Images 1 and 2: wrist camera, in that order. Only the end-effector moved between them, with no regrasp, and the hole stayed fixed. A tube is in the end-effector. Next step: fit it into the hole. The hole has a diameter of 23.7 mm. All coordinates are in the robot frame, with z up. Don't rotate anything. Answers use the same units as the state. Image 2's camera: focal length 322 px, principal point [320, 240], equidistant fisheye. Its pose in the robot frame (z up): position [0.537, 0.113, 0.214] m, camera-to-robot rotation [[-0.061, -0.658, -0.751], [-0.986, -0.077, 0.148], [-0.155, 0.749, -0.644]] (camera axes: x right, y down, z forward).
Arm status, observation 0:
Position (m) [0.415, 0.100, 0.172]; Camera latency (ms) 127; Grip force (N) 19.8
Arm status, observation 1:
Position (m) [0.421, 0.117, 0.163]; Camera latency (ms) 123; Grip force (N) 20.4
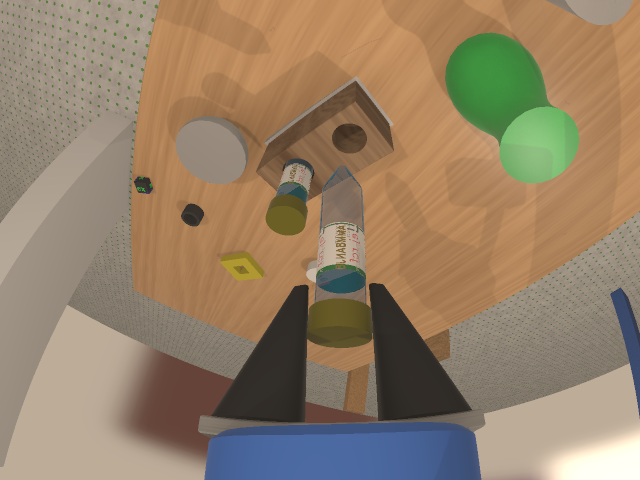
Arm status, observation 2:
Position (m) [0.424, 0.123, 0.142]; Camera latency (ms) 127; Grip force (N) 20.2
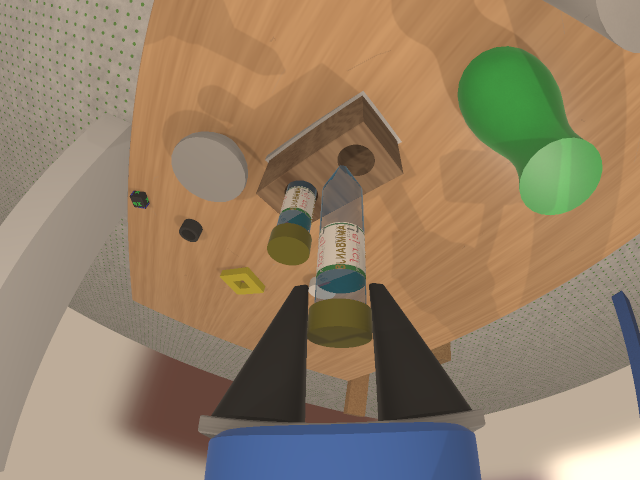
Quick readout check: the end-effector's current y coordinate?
0.123

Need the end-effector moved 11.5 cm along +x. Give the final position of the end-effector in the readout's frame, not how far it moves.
[0.539, 0.123, 0.142]
